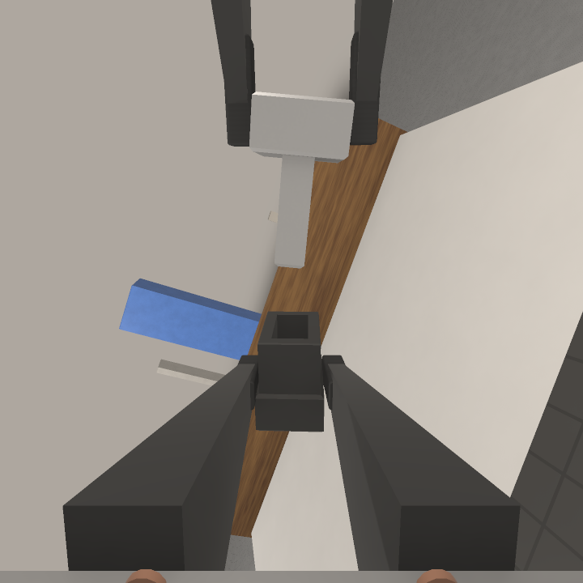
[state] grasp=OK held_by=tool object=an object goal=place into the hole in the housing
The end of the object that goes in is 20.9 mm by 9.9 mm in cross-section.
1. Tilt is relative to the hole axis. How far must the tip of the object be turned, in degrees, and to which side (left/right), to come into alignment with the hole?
5 degrees, right
